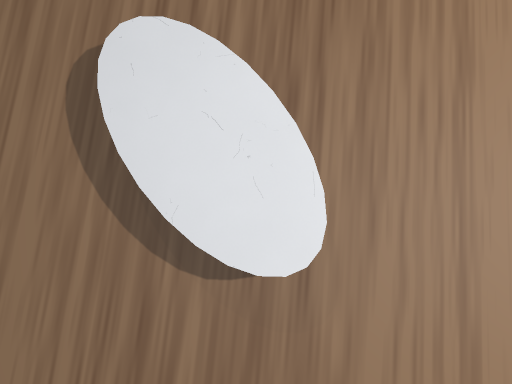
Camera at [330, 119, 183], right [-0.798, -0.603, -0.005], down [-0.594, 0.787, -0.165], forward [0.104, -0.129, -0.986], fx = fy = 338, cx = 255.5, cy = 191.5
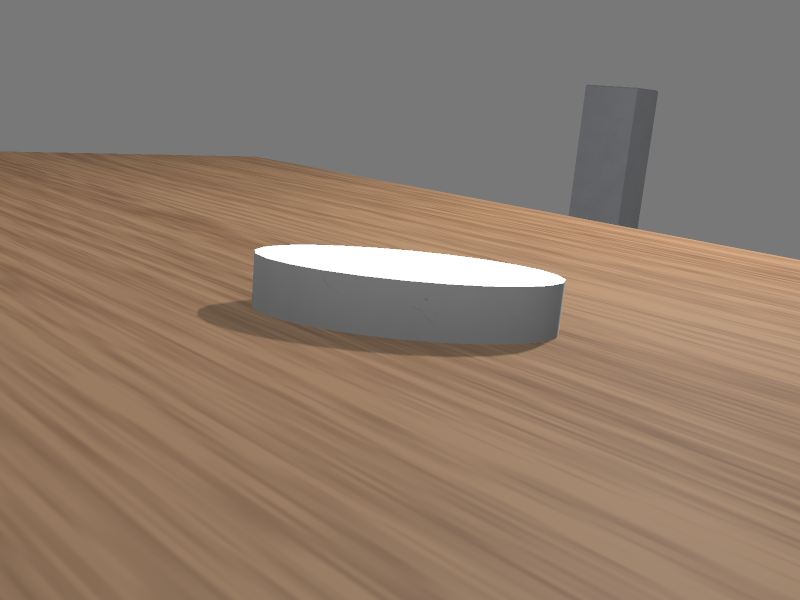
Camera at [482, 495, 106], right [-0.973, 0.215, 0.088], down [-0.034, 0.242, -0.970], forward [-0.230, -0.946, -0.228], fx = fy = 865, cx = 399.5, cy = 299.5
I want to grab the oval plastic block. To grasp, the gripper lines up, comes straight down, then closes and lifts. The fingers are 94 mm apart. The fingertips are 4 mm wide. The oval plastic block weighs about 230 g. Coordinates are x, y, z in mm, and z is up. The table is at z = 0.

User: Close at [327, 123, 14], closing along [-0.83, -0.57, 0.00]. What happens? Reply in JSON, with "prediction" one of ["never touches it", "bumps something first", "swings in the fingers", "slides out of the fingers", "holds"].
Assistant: {"prediction": "slides out of the fingers"}
